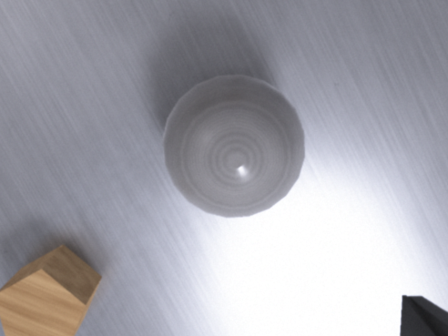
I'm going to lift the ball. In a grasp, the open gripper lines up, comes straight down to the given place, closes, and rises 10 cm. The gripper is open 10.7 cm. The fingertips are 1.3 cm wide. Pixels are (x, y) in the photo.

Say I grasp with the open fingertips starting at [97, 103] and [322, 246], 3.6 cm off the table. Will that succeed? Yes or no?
Yes
